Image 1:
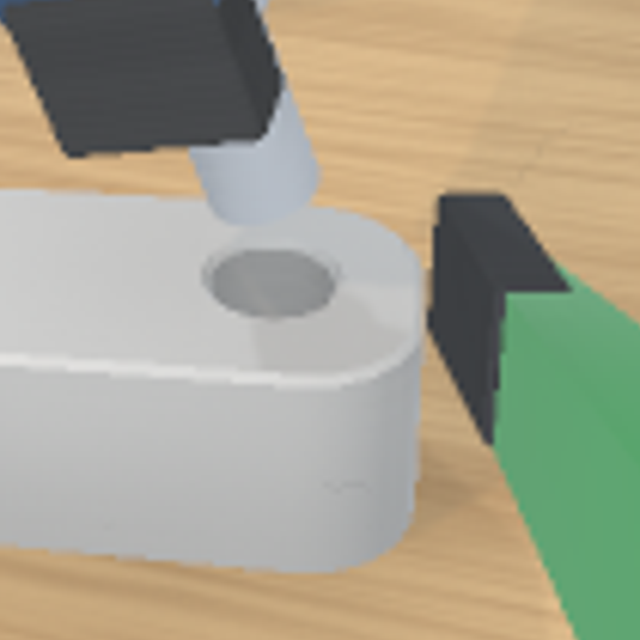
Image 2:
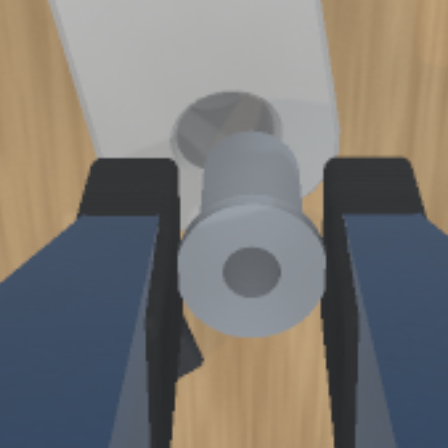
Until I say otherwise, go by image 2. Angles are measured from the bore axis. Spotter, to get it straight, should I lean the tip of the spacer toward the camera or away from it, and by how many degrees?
Toward the camera, 17.2°
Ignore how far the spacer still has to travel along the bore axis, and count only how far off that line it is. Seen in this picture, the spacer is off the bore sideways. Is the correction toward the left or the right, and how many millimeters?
Toward the left, 1.5 mm
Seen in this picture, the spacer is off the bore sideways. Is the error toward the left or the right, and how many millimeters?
Toward the right, 1.5 mm
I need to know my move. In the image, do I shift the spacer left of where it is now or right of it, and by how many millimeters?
Left of it, 1.5 mm
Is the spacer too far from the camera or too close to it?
Too close to the camera, by 0.7 mm.
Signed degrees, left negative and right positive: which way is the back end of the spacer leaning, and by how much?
-5.7°
